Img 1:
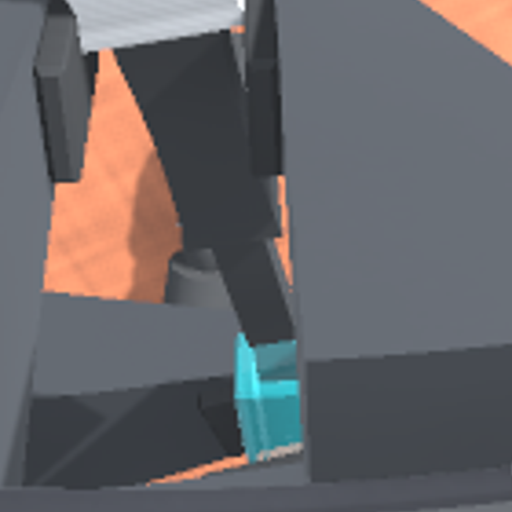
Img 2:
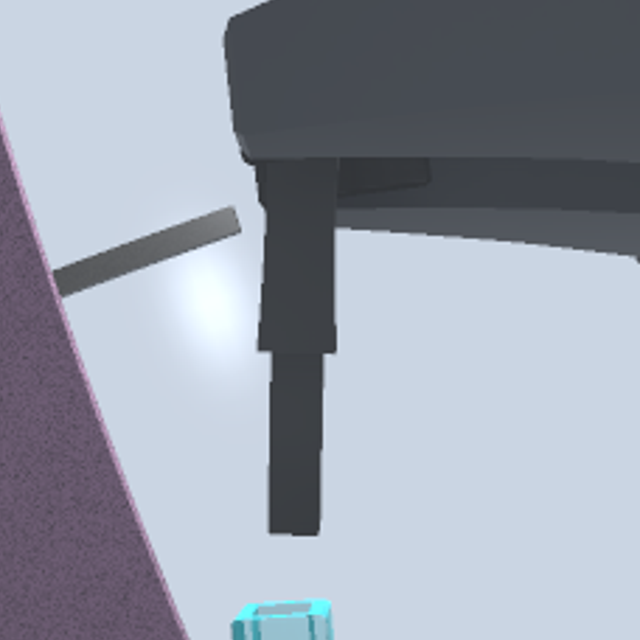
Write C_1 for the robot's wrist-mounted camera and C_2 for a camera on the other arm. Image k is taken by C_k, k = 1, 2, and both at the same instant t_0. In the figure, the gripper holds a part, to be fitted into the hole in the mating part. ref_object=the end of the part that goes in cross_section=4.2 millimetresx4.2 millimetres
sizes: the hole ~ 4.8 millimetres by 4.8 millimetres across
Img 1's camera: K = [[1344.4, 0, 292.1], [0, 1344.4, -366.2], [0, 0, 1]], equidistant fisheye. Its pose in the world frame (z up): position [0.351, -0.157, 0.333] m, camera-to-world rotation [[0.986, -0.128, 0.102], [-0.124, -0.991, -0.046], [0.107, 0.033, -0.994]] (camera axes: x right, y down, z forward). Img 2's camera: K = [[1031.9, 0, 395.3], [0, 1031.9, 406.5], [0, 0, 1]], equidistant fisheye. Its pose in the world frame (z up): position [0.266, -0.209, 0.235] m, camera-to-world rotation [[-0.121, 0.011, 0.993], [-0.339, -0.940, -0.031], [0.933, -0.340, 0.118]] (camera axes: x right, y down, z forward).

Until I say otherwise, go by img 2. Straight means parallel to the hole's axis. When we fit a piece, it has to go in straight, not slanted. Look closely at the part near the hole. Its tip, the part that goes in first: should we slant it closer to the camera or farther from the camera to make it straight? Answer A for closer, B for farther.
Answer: A
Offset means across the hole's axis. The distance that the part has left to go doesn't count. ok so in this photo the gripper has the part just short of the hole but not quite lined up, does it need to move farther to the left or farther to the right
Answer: farther to the left
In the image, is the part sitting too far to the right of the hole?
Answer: Yes
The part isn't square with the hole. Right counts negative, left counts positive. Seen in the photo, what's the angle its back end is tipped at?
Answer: -6°
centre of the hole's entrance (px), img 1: (278, 360)
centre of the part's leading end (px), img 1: (272, 325)
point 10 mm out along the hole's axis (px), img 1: (266, 284)
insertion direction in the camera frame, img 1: [0.09, 0.95, 0.30]
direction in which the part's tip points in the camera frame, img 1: [0.19, 0.89, 0.41]
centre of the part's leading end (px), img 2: (294, 530)
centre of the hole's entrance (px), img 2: (281, 609)
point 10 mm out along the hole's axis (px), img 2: (270, 492)
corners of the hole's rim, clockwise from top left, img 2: (257, 605), (311, 601), (307, 612), (250, 616)
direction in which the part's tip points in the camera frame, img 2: [-0.03, 0.99, 0.10]
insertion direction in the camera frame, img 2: [0.08, 1.00, 0.00]
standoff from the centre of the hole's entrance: 7 mm
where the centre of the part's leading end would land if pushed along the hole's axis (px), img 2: (302, 607)
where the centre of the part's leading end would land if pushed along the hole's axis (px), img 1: (280, 374)
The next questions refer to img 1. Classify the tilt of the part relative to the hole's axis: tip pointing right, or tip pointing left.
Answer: right
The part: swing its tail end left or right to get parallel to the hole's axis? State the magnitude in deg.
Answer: right, 6°
